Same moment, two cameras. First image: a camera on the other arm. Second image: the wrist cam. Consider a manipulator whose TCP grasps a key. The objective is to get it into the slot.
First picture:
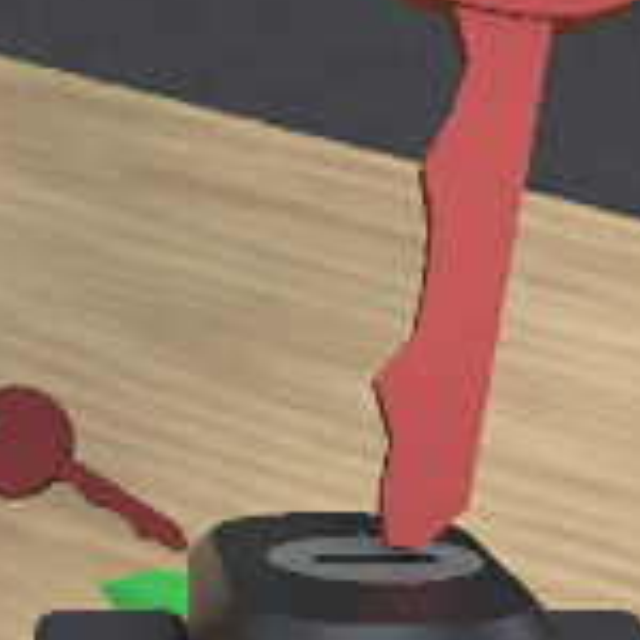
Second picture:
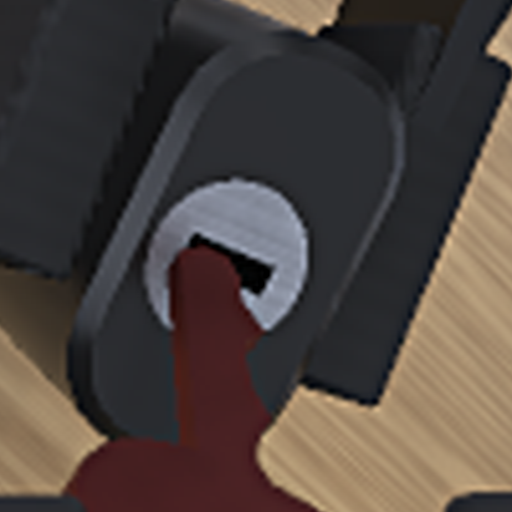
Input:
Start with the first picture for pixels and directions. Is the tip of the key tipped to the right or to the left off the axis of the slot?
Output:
Left
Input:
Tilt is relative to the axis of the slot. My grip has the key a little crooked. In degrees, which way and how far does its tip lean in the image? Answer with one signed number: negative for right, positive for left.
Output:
7°
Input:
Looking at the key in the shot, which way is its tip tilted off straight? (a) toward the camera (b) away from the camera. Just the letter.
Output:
a
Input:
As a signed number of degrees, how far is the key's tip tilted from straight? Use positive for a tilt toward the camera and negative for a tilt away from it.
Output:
+18°
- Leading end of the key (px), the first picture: (400, 548)
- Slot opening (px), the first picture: (374, 558)
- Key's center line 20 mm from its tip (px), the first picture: (458, 217)
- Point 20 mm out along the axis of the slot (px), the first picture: (389, 209)
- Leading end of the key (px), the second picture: (210, 261)
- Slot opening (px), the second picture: (227, 264)
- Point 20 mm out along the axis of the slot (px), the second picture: (333, 341)
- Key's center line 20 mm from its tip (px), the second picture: (226, 394)
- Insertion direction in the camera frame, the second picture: [-0.26, -0.38, 0.88]
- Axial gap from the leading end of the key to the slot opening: 0.5 mm
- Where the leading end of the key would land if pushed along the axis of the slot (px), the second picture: (208, 259)
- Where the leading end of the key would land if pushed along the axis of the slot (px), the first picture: (400, 557)
